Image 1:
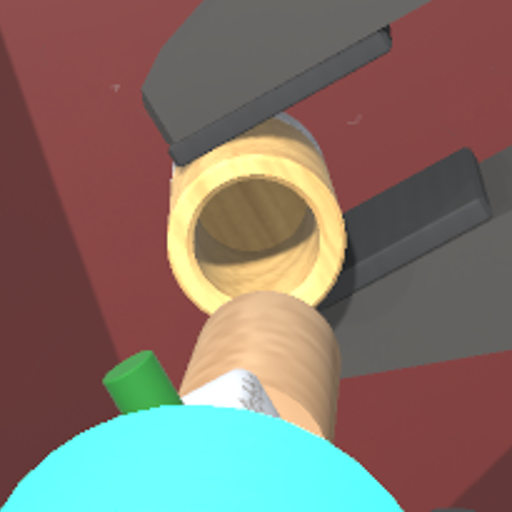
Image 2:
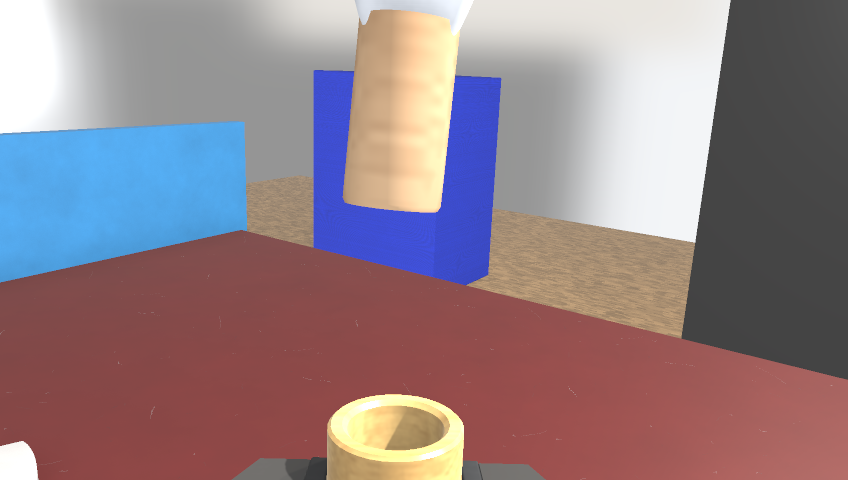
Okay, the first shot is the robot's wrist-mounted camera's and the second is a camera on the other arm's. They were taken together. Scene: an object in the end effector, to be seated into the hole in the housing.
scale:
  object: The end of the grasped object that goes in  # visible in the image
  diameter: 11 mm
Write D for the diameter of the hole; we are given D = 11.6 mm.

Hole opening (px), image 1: [256, 242]
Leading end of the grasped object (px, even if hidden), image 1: [268, 359]
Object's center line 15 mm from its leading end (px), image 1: [251, 435]
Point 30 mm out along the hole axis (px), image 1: [270, 358]
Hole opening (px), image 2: [396, 422]
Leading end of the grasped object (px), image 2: [391, 206]
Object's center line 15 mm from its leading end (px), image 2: [405, 70]
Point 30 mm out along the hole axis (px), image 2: [404, 171]
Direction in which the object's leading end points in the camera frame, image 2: [-0.11, 0.99, 0.11]
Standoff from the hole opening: 25.9 mm
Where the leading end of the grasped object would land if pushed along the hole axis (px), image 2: [384, 419]
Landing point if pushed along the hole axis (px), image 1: [256, 259]
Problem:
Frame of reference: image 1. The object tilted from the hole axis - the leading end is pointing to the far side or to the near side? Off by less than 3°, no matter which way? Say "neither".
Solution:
neither
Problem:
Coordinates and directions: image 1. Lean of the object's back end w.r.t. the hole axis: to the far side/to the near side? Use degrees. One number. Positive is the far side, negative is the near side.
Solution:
-1
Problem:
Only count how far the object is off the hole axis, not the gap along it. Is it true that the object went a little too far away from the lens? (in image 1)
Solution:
Yes
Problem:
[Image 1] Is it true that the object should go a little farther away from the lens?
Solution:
No
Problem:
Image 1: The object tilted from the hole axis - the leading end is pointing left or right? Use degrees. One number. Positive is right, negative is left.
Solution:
7
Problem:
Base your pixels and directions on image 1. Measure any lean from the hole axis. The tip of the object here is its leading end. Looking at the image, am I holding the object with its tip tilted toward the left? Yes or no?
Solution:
No
